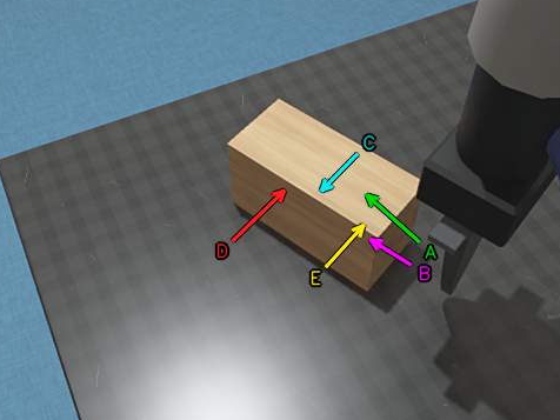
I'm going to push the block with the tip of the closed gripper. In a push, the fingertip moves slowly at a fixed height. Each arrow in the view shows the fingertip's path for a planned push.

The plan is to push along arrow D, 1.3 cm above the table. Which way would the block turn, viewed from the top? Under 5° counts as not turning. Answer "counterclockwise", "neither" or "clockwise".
clockwise
